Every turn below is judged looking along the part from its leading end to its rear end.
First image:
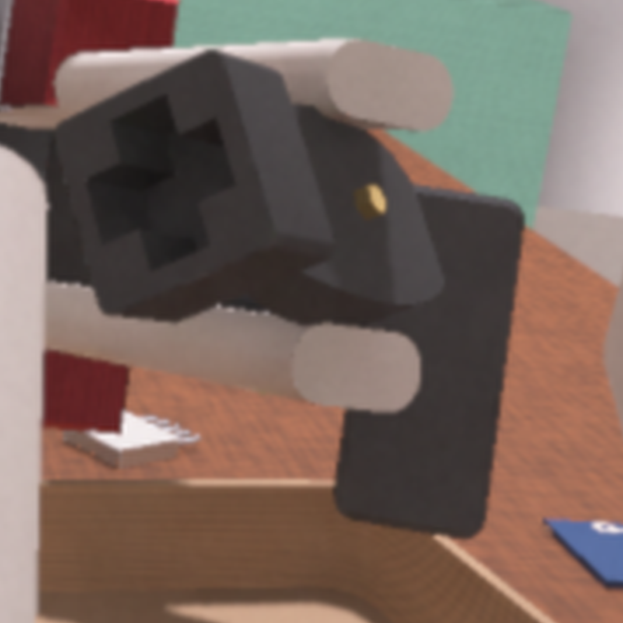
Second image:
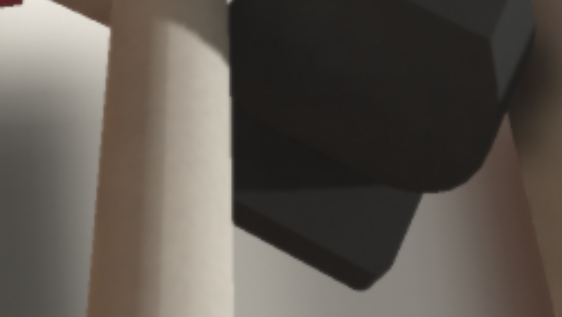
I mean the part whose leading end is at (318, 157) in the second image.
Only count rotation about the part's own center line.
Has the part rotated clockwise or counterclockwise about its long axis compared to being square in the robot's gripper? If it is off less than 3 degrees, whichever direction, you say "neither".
counterclockwise

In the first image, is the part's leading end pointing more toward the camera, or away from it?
toward
